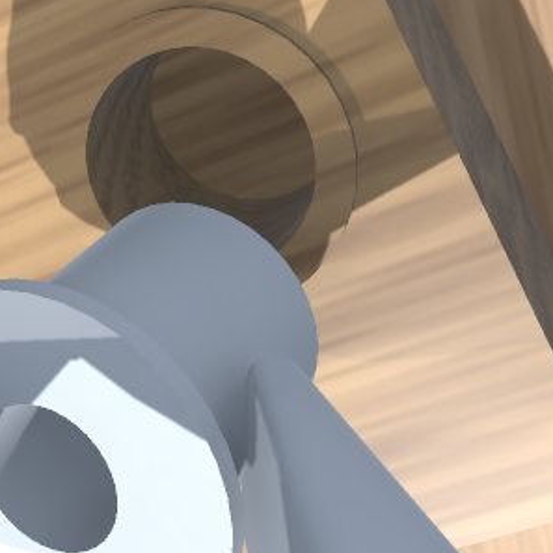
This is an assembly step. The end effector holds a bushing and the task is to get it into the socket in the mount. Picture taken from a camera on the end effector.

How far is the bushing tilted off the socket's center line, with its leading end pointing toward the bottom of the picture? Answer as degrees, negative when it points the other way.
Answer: -7
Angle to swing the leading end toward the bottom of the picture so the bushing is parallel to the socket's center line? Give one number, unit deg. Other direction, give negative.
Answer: 7
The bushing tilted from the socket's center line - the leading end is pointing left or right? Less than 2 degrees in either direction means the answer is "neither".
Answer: right
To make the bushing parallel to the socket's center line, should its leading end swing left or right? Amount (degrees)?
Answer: 13 degrees left
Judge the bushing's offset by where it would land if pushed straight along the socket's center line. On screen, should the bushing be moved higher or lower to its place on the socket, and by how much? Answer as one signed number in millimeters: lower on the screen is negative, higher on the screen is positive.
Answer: +11.5 mm
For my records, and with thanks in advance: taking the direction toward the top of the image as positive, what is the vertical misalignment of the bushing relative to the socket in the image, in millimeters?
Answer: -11.5 mm
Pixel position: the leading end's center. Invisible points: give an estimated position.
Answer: (199, 319)
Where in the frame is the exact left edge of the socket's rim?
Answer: (85, 151)
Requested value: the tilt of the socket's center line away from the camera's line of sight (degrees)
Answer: 20
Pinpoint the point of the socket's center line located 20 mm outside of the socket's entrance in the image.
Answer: (145, 224)
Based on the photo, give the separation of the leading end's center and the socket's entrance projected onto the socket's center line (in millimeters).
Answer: 10.6
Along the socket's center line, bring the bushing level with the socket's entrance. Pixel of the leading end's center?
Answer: (223, 279)
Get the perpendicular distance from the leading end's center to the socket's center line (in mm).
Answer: 11.8
